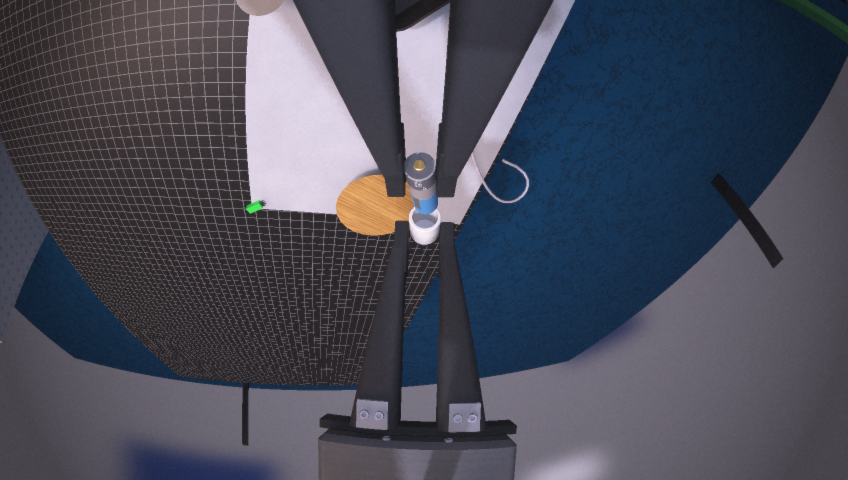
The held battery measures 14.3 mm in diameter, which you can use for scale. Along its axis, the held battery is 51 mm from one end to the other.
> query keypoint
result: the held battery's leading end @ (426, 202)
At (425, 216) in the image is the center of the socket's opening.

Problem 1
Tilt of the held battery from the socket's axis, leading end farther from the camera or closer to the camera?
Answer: Farther

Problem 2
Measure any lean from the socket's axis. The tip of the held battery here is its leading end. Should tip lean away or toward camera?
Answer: toward
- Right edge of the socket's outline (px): (438, 217)
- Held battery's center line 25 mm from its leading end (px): (423, 187)

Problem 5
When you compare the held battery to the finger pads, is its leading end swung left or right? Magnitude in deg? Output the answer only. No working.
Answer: 4° right
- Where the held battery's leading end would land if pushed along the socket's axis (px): (425, 210)

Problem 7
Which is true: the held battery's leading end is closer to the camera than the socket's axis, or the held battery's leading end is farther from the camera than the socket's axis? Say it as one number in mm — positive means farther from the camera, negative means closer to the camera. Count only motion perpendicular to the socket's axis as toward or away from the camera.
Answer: +4

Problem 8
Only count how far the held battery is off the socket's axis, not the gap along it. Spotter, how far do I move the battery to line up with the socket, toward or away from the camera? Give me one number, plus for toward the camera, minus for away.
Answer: +4 mm
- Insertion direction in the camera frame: [-0.01, 0.41, 0.91]
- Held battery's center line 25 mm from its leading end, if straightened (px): (426, 178)
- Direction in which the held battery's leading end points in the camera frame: [0.07, 0.22, 0.97]

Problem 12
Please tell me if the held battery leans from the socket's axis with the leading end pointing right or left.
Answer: Right
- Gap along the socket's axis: 9 mm
